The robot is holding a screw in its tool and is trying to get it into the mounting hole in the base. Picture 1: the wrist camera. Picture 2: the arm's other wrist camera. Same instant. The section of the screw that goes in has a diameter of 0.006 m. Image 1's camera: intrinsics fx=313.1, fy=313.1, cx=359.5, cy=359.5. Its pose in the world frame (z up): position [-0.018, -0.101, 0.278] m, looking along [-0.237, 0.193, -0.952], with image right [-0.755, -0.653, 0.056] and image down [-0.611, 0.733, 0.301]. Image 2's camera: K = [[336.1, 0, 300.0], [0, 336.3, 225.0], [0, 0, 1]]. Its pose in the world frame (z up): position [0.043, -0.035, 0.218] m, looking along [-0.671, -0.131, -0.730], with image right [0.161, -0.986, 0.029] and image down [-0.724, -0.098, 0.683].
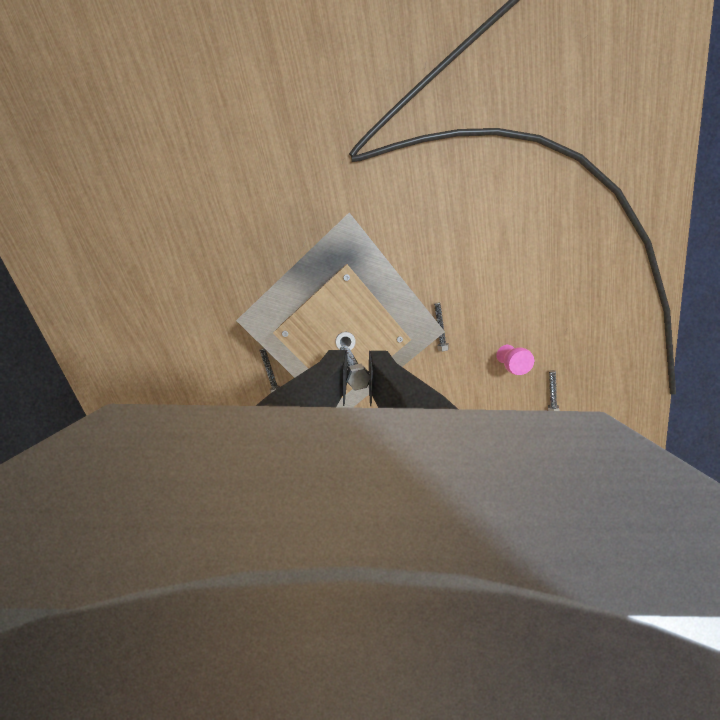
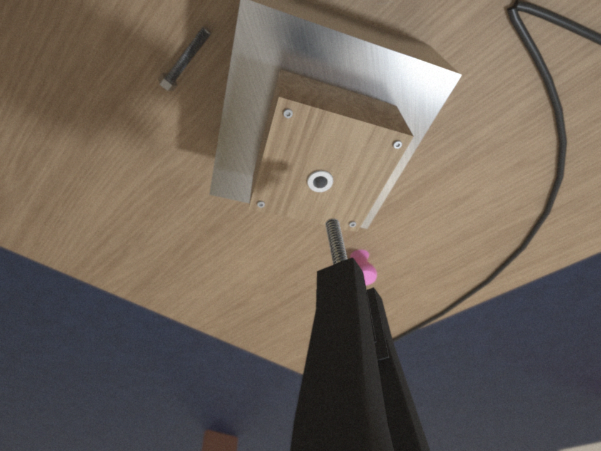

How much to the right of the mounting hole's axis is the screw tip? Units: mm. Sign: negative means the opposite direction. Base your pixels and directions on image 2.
2.9
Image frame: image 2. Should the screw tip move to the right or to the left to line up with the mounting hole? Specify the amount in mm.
Left, 2.9 mm
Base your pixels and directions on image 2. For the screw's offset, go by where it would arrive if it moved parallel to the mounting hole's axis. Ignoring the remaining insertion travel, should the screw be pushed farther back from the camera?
Yes.
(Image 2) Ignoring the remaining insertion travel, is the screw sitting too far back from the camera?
No.
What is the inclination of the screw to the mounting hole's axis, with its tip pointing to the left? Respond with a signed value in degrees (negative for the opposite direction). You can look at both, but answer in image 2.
3
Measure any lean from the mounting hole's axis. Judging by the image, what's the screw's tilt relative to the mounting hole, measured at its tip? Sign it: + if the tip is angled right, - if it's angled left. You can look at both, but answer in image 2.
-3°
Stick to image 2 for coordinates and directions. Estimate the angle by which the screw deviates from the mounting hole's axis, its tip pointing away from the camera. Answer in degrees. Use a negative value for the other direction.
-7
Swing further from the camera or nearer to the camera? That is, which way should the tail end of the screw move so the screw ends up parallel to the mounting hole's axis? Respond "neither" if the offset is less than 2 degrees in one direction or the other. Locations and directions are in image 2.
Nearer
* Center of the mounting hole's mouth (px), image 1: (345, 342)
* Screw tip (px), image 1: (344, 350)
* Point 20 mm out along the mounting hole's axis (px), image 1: (346, 350)
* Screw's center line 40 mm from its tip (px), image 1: (357, 376)
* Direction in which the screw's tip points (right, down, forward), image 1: [-0.19, -0.30, 0.94]
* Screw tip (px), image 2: (332, 222)
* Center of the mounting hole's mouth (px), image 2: (320, 182)
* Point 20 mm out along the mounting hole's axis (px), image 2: (323, 208)
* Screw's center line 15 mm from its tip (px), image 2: (338, 251)
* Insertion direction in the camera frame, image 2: [-0.03, -0.68, 0.73]
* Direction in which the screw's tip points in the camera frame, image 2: [-0.10, -0.76, 0.65]
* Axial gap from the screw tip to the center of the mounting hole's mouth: 32.5 mm
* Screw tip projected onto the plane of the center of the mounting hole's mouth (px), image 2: (325, 177)
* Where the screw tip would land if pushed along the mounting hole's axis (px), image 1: (343, 336)
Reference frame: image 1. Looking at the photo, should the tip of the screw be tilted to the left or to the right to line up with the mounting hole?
To the right.
